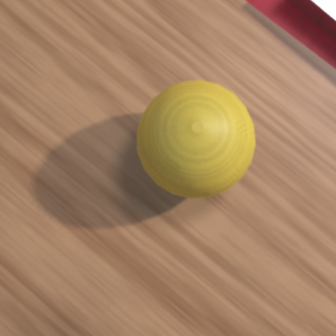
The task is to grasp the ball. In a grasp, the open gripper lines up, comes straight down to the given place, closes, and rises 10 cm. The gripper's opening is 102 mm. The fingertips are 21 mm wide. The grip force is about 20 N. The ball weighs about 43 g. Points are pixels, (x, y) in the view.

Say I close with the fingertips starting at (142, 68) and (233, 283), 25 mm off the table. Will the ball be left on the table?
No
